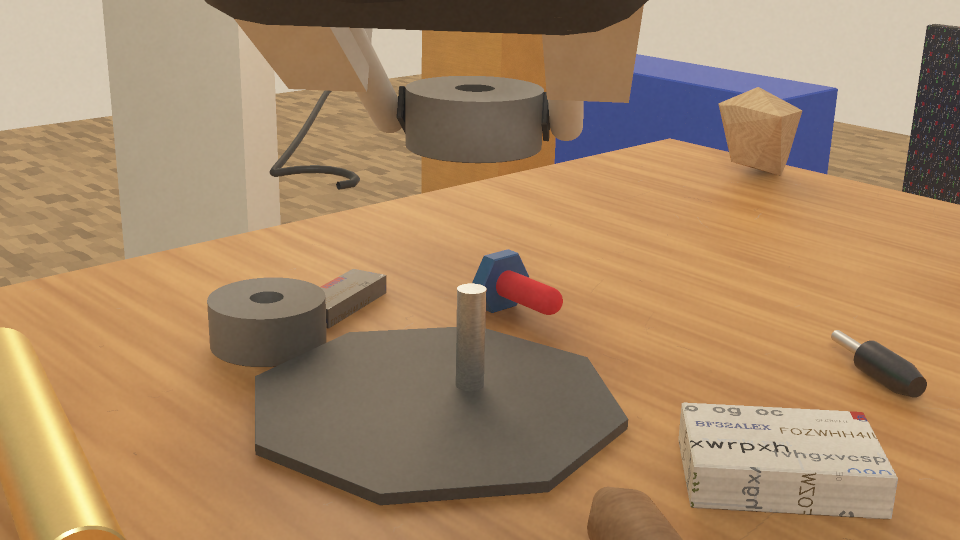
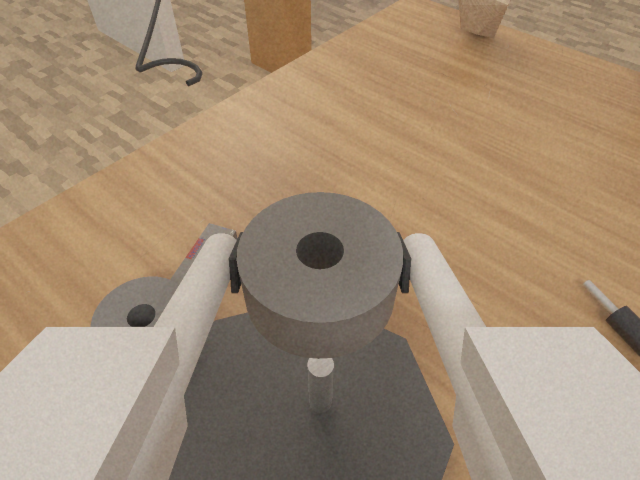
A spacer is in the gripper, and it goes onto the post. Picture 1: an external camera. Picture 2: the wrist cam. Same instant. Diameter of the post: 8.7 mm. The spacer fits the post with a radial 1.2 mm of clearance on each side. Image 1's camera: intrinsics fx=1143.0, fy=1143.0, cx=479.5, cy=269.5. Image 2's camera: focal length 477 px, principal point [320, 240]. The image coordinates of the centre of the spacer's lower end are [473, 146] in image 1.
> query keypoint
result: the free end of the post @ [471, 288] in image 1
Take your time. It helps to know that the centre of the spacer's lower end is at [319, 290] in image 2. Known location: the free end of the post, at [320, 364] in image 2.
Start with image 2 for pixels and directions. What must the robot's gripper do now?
It's lined up and straight, so slide it straight on.
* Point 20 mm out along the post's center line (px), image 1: [472, 224]
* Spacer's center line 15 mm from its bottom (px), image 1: [474, 94]
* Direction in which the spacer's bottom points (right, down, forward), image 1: [-0.02, 0.94, 0.34]
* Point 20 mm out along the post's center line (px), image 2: [320, 334]
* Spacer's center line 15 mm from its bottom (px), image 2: [320, 254]
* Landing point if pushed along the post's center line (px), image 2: [319, 364]
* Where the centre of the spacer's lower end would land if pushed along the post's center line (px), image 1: [470, 288]
